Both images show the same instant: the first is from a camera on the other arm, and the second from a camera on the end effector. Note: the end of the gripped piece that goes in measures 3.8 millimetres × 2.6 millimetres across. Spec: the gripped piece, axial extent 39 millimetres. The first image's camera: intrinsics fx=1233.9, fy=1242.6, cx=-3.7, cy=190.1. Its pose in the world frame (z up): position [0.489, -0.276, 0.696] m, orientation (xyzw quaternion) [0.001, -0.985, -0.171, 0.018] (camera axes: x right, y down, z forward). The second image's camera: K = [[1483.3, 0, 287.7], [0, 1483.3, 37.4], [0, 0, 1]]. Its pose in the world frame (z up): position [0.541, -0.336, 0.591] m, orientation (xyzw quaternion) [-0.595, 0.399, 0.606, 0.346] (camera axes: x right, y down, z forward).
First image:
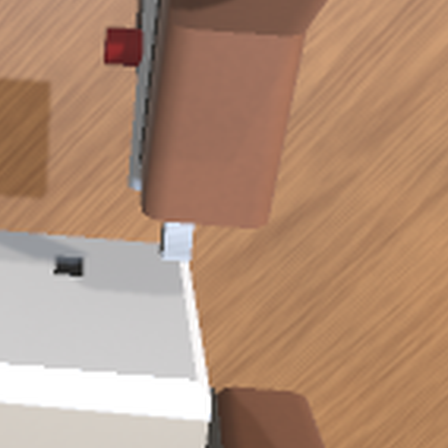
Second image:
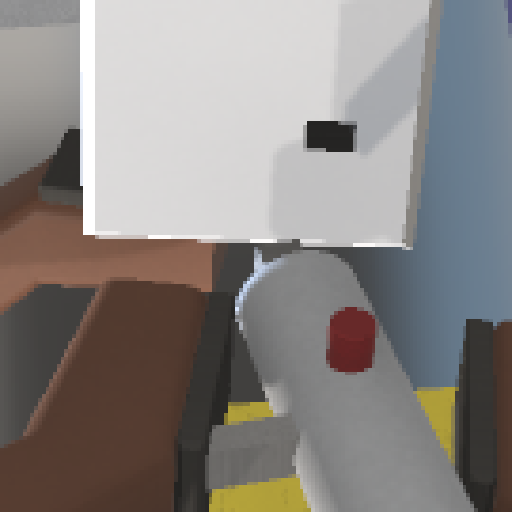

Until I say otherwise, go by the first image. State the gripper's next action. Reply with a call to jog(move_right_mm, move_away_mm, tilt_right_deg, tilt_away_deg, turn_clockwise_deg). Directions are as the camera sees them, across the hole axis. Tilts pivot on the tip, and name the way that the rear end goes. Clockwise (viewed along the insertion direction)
jog(-9.9, 3.5, 1, -15, 0)
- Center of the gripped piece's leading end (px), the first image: (174, 257)
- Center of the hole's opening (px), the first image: (69, 266)
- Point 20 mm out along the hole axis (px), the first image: (86, 69)
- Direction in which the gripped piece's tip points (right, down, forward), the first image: [-0.07, 0.99, 0.12]
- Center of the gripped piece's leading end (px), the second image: (276, 253)
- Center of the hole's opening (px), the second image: (330, 136)
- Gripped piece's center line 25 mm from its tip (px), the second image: (370, 463)
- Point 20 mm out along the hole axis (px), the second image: (339, 286)
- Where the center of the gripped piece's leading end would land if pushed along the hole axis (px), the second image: (276, 227)
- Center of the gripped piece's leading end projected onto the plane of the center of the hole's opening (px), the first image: (170, 293)
